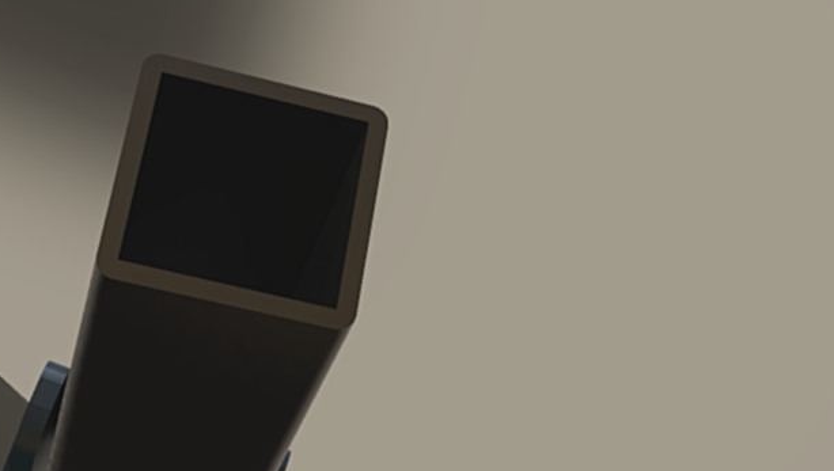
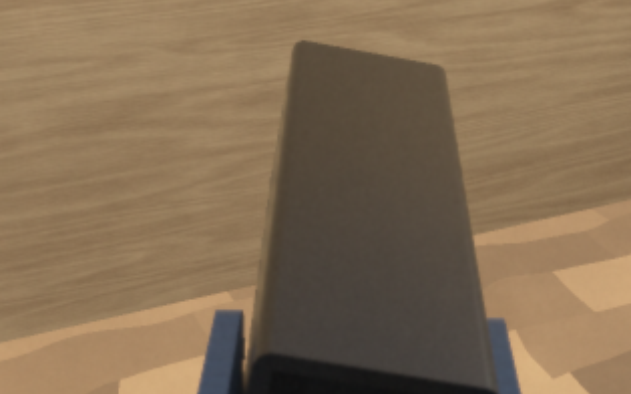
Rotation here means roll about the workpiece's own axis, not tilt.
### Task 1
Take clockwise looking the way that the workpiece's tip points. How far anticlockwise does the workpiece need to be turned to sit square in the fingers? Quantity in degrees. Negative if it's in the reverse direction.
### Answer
9
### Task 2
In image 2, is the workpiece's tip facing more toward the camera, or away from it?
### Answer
away
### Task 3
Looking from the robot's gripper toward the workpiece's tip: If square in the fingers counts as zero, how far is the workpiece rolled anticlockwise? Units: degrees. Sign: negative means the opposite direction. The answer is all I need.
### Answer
-9
